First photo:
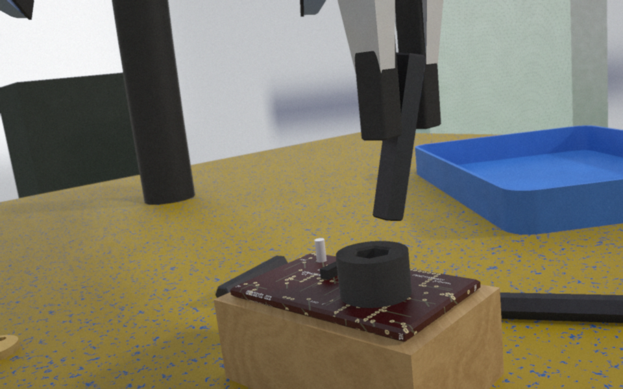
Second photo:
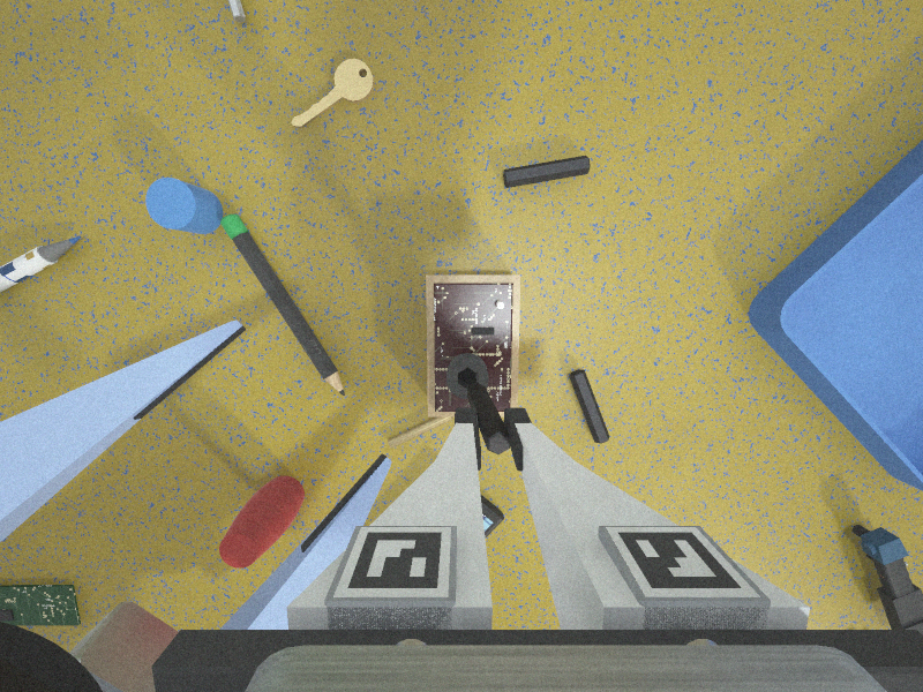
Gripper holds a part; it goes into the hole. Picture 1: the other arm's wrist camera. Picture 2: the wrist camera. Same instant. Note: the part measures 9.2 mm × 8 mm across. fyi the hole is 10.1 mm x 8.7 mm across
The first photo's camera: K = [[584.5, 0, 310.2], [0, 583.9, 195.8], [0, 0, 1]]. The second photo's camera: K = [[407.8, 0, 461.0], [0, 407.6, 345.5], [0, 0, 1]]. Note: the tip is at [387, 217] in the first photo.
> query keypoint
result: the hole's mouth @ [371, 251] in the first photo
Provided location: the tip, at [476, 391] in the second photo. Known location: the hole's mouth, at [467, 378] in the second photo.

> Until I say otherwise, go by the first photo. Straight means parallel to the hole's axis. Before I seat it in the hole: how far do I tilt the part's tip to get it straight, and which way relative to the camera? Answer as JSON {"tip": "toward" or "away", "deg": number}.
{"tip": "away", "deg": 2}

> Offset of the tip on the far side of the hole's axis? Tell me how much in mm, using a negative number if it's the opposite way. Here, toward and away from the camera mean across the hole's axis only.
0.8

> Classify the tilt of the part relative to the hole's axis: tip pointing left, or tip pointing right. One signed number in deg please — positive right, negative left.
-12

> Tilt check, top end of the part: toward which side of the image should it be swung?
Left

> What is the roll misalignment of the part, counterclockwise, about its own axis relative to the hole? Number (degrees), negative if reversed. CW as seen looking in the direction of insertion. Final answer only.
0
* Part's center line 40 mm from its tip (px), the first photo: [408, 65]
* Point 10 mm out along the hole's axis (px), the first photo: [368, 215]
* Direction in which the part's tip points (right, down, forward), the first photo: [-0.11, 0.97, 0.20]
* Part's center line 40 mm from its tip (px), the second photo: [497, 439]
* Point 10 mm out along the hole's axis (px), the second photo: [467, 384]
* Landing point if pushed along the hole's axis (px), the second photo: [475, 386]
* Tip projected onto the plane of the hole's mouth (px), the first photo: [390, 249]

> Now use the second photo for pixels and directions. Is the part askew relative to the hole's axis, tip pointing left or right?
Left

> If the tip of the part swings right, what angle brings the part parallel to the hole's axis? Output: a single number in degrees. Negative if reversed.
9

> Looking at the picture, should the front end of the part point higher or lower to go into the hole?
lower
